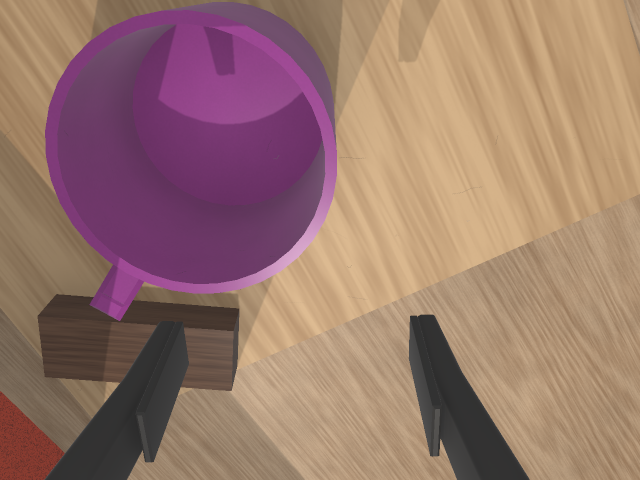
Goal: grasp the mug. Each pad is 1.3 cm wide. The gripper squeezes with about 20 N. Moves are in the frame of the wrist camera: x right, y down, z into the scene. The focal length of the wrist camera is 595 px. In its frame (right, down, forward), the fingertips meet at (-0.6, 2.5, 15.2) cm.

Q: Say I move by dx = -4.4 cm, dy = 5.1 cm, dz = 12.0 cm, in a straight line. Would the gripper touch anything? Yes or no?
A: No

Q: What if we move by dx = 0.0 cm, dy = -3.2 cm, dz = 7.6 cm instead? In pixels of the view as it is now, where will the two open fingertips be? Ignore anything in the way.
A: (230, 226) and (379, 221)

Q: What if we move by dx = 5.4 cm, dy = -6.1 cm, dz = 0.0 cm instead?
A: (395, 103) and (620, 95)

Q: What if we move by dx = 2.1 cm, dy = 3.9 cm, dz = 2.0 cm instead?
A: (272, 466) and (470, 462)

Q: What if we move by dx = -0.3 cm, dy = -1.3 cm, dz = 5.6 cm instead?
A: (215, 276) and (377, 272)
